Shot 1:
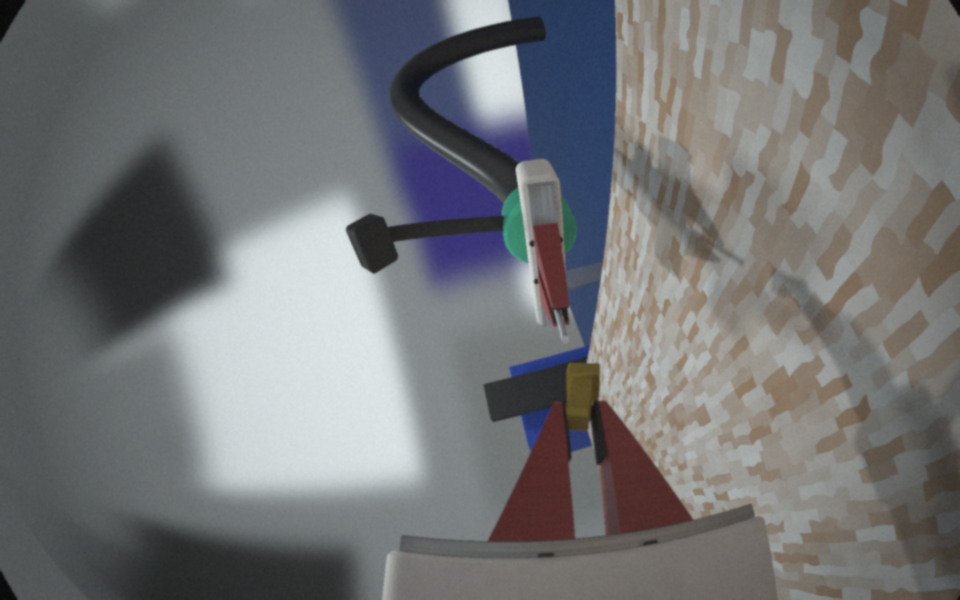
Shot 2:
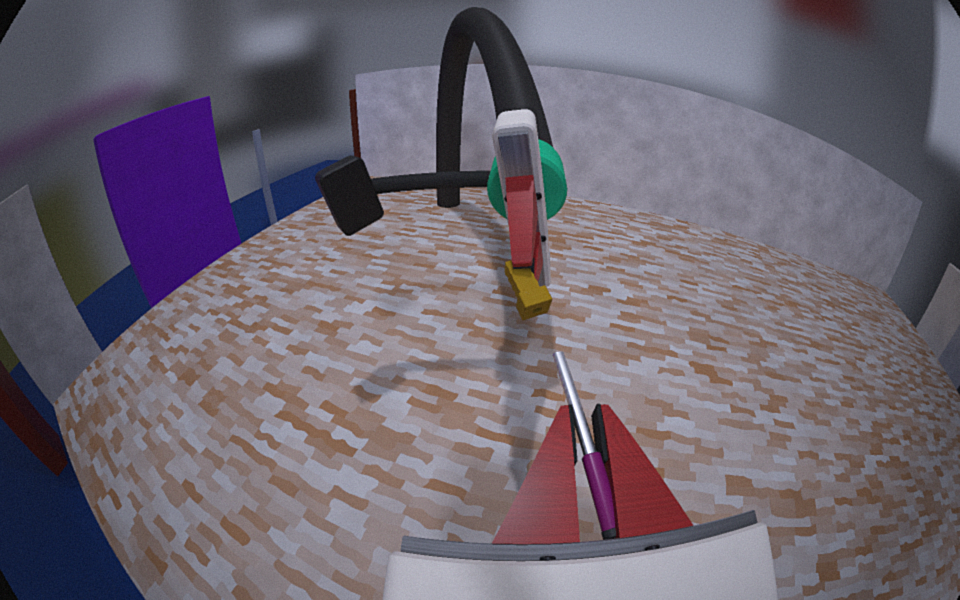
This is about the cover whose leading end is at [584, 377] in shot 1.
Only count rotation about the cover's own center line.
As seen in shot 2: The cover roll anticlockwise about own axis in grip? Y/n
no

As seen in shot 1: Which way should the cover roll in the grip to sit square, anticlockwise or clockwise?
clockwise

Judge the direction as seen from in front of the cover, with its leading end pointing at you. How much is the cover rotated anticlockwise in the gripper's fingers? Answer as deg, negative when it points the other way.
-7
